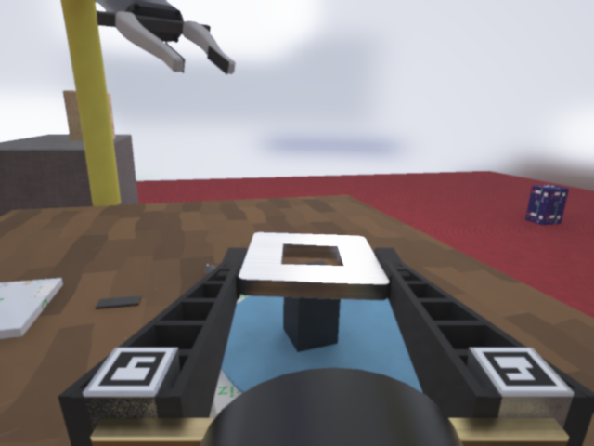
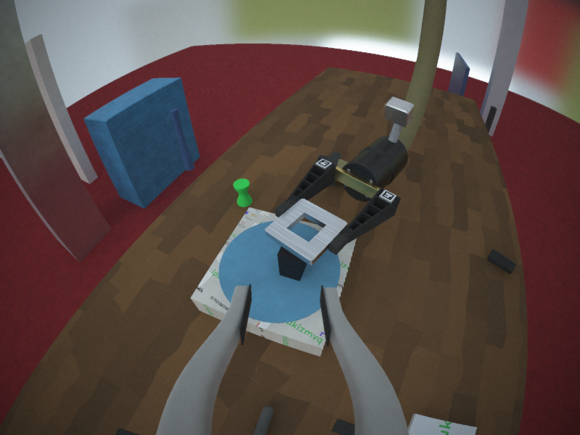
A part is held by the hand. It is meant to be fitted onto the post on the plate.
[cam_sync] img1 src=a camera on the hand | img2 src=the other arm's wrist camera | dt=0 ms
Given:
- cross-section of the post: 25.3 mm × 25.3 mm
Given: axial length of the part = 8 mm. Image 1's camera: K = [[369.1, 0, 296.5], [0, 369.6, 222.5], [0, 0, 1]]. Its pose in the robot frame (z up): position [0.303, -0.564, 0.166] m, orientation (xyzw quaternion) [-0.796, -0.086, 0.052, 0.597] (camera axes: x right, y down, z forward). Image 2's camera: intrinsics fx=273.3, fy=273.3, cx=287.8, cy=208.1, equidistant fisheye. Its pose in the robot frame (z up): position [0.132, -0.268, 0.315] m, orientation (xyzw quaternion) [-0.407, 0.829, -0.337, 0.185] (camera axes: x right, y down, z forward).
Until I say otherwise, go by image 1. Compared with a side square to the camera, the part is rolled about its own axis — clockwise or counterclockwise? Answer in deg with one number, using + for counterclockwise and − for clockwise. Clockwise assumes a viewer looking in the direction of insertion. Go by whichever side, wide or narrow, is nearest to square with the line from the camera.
3

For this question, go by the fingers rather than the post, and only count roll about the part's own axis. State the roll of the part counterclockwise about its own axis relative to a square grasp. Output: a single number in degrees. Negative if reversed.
0

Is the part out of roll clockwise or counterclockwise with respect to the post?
clockwise

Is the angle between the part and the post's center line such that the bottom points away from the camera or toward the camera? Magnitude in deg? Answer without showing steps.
toward, 1°

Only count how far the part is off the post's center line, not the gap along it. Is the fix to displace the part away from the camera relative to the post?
Yes

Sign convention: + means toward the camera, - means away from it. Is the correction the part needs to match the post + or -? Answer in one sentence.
The correction is -.
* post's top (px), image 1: [311, 271]
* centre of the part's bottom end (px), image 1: [310, 268]
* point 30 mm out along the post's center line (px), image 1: [313, 220]
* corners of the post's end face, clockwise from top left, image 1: [283, 265], [322, 260], [341, 277], [299, 283]
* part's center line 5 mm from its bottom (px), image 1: [311, 259]
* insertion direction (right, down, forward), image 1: [-0.02, 0.96, 0.28]
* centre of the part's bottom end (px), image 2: [306, 231]
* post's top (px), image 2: [292, 248]
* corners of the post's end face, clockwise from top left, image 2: [285, 236], [307, 242], [299, 260], [277, 254]
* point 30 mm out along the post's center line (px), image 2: [292, 230]
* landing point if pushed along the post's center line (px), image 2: [306, 237]
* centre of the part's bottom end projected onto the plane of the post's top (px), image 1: [310, 287]
